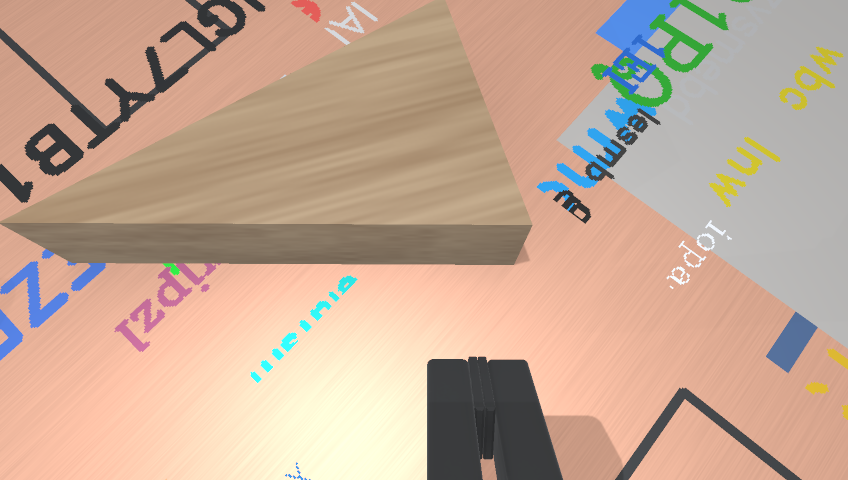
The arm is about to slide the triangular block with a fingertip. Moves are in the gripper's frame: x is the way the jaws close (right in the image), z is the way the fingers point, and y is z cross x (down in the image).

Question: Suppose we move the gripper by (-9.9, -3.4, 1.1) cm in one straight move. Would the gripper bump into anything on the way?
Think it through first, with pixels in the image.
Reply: Path of the gripper's tip: (476, 379) to (55, 226)
Height above the table: 2.6 cm to 4.0 cm
Nothing is in the way.
Answer: No.
